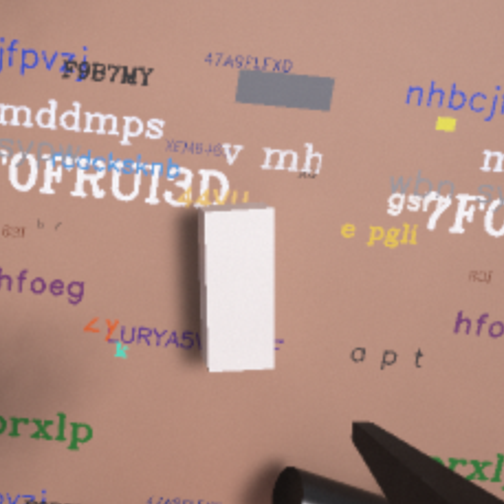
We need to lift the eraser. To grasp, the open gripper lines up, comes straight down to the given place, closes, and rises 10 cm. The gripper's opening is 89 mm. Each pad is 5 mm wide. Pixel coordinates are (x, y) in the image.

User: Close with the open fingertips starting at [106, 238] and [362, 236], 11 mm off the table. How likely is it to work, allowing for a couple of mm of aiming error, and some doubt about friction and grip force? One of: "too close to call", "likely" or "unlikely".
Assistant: too close to call
